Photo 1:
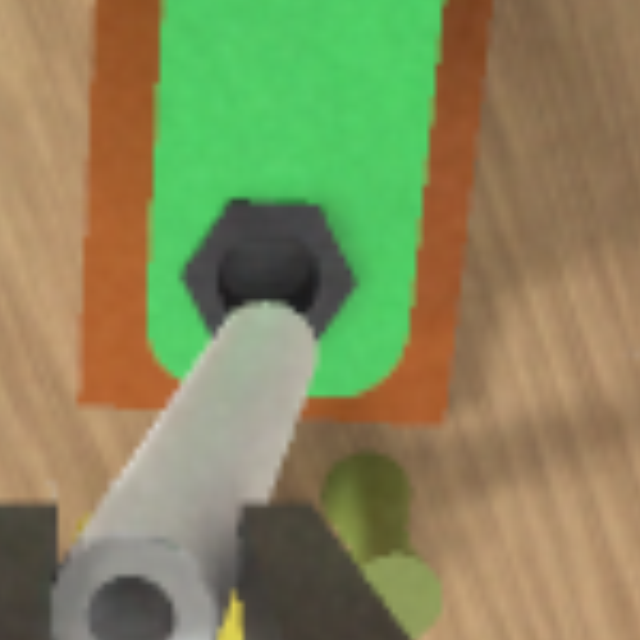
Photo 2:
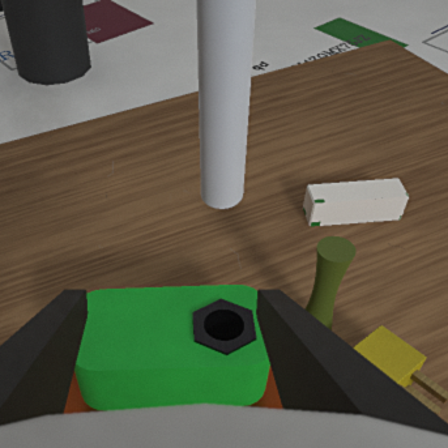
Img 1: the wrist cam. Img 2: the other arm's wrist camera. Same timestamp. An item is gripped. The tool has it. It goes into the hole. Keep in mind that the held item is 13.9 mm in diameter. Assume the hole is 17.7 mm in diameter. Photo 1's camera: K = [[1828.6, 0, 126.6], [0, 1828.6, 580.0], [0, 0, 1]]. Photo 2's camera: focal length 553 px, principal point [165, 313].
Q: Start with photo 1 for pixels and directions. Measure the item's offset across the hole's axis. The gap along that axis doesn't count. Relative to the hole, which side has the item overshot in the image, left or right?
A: Left
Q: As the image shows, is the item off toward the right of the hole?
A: No
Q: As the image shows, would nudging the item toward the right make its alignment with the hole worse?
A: No
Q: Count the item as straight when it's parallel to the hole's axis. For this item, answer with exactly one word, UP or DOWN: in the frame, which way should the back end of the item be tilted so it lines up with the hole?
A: DOWN
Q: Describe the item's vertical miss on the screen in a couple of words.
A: Too far up
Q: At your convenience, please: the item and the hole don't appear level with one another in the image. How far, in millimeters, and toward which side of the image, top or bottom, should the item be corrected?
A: Toward the bottom, 4.7 mm
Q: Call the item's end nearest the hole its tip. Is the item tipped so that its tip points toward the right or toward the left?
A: Its tip points toward the right.
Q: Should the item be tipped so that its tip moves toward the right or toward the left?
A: Its tip should move toward the left.
